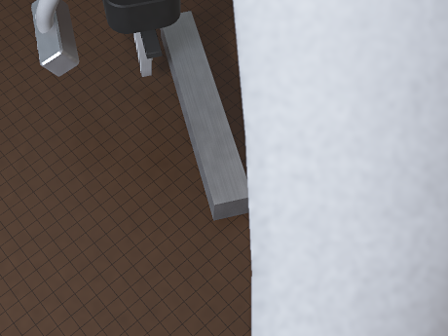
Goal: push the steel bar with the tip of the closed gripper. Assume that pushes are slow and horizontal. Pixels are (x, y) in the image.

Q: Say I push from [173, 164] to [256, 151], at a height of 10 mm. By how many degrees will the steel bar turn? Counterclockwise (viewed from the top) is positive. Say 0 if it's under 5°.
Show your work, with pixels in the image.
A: In the image, it goes mostly right.
The center of mass is at [201, 106].
The push's line passes below the center of mass.
Pushing right, below the center of mass, turns it counterclockwise.
Answer: 28
